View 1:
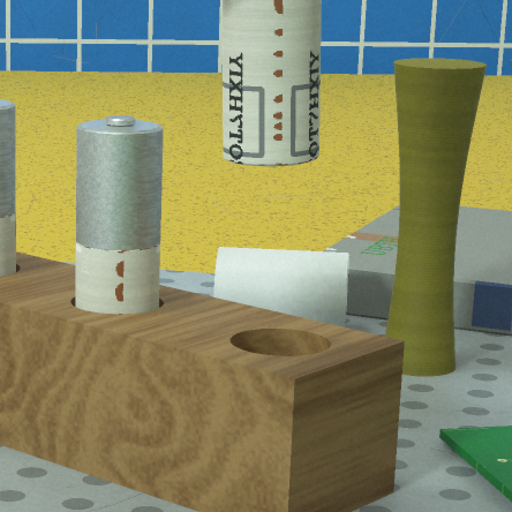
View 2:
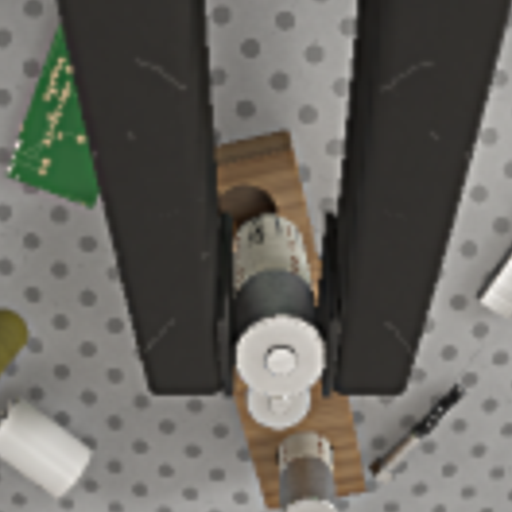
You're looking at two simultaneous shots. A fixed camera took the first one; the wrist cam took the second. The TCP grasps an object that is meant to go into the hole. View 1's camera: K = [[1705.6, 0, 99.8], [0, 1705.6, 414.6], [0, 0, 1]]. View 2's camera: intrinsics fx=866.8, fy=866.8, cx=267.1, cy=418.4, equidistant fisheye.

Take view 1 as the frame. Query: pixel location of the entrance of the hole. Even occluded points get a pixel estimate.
(280, 341)
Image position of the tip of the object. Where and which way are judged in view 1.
(271, 158)
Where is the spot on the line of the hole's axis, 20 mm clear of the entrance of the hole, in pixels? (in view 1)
(286, 216)
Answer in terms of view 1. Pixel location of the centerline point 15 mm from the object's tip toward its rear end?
(271, 56)
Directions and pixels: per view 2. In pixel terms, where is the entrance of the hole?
(244, 216)
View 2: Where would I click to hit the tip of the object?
(268, 247)
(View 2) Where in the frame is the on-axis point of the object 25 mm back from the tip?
(273, 294)
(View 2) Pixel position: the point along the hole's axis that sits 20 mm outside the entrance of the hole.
(242, 243)
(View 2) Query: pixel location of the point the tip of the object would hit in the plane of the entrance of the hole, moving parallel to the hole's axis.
(268, 207)
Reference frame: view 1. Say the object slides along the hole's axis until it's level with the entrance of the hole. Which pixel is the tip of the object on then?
(262, 350)
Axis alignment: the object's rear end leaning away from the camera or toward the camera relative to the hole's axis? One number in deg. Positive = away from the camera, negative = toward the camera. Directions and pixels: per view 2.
1
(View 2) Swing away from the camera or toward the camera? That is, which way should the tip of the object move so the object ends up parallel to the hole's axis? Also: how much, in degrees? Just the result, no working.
1 deg away
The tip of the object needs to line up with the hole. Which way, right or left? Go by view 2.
left
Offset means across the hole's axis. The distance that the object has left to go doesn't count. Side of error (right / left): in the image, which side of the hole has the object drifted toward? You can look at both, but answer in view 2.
Right
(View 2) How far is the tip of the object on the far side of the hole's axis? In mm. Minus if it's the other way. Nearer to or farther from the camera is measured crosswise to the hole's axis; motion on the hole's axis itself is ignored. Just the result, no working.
-2.6
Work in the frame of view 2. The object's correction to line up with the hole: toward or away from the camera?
Away
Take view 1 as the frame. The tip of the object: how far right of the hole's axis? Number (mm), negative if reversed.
-2.7
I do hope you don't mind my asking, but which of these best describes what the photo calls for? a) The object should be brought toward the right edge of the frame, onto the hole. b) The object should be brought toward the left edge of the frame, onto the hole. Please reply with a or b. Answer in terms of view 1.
a
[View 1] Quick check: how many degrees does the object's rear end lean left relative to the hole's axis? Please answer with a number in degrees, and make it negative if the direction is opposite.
2
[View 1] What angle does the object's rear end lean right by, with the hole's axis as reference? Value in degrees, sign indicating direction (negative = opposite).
-2
